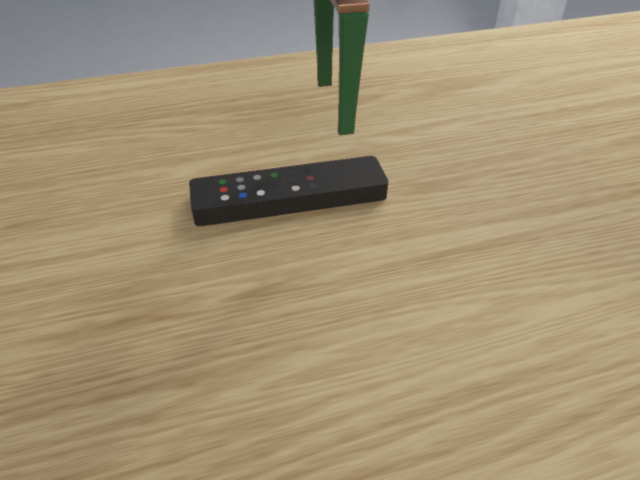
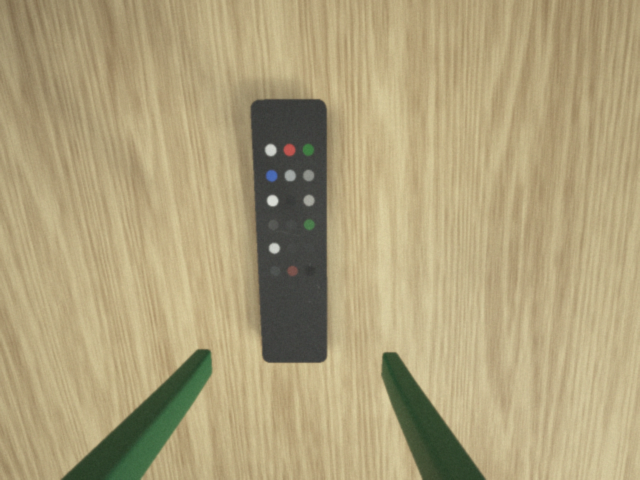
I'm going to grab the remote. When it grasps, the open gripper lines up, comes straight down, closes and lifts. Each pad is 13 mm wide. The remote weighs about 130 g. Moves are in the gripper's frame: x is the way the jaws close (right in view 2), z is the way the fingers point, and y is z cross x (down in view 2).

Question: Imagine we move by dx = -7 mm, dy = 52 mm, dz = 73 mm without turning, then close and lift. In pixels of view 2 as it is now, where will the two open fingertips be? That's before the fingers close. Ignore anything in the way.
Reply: [246, 362] and [346, 364]

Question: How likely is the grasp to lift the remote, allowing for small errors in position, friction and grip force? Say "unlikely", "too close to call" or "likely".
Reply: unlikely
